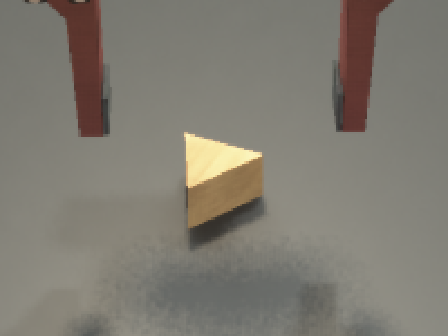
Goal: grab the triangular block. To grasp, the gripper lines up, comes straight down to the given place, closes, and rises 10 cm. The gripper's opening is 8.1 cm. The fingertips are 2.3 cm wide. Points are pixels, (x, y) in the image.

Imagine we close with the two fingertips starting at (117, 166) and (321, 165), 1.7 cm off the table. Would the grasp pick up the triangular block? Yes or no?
Yes
